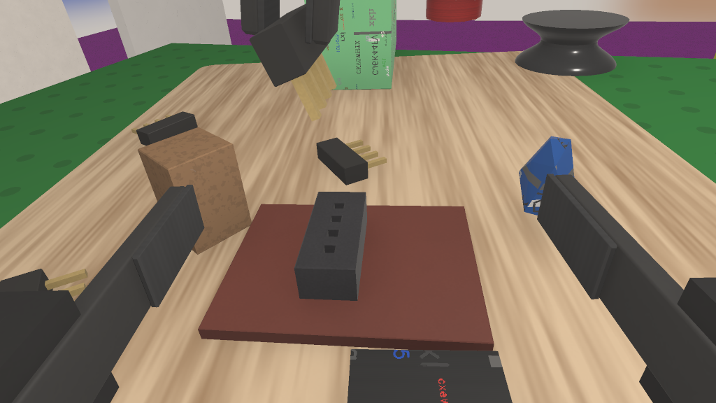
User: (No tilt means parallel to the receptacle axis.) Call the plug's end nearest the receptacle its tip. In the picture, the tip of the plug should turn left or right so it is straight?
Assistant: left
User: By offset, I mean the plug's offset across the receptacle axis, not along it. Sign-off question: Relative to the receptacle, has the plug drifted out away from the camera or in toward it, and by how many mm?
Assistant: Out away from the camera, 4.7 mm
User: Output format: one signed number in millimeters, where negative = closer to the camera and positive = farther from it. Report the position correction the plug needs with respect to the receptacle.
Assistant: -4.7
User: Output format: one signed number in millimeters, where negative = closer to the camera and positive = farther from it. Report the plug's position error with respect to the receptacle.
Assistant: 4.7
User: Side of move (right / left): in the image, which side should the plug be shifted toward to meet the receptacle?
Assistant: Left
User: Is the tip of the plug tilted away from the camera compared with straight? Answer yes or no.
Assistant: no
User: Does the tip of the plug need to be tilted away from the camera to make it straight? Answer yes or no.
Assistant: yes
